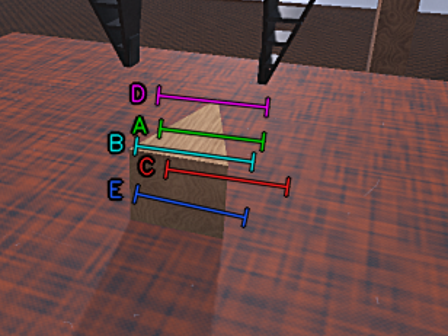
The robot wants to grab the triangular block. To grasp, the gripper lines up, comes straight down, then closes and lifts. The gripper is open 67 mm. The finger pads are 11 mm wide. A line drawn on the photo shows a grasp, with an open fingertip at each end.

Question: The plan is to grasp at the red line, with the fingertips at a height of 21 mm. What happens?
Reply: A finger hits the triangular block on the way in.
